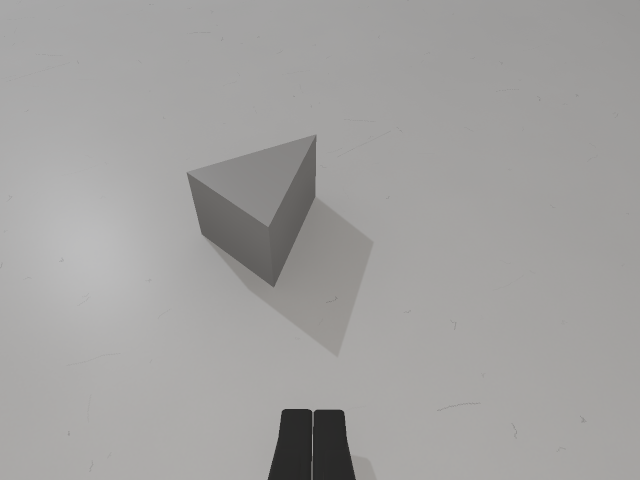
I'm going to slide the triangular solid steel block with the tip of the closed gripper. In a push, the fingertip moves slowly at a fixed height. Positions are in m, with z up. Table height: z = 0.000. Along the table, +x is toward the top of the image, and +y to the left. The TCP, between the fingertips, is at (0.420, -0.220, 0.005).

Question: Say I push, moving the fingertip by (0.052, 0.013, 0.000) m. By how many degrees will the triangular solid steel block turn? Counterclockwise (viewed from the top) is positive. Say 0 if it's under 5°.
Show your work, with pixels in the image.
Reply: The push goes from (312, 426) to (270, 253).
In the image, it goes mostly up.
The center of mass is at (261, 208). Projected to the push's height, it's at (263, 225).
The push's line passes through the center of mass.
Pushing up, through the center of mass, slides it with almost no turn.
Answer: 0

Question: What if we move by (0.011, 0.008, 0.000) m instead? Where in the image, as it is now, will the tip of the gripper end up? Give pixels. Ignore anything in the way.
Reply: (282, 380)
